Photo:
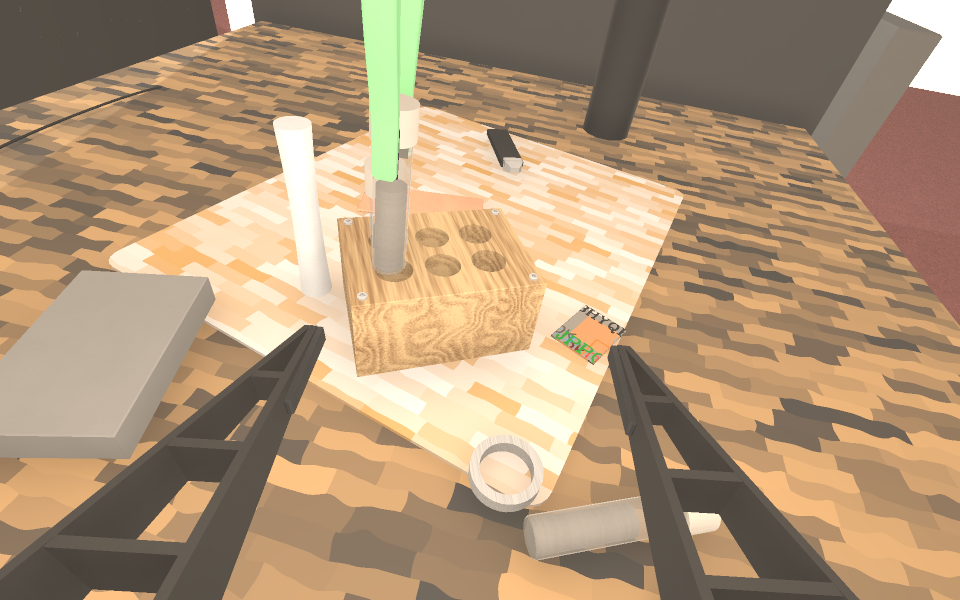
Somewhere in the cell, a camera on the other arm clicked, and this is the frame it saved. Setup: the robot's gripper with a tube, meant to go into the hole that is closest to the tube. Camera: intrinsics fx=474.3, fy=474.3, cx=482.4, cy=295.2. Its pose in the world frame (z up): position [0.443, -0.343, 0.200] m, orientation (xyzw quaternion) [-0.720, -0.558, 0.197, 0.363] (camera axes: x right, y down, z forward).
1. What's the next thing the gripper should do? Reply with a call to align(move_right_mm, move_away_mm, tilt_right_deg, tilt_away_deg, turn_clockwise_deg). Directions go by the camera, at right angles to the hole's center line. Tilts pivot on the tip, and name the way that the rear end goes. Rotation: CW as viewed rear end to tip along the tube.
align(2.8, -0.4, -2, -1, 0)
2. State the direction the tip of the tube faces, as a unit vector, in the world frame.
[0.01, -0.04, -1.00]
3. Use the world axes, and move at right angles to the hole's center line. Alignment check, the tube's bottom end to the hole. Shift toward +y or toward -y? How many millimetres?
3 mm +y
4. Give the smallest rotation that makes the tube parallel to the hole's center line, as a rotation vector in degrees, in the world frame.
[2, 0, 0]
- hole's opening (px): (394,269)
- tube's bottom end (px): (388,266)
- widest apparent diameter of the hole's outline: 38 px
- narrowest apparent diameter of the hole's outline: 24 px
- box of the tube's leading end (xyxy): [373, 257, 403, 275]
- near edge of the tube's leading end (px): (388,275)
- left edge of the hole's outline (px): (375,269)
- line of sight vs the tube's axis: 52.2 degrees
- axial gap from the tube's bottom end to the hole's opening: 2 mm
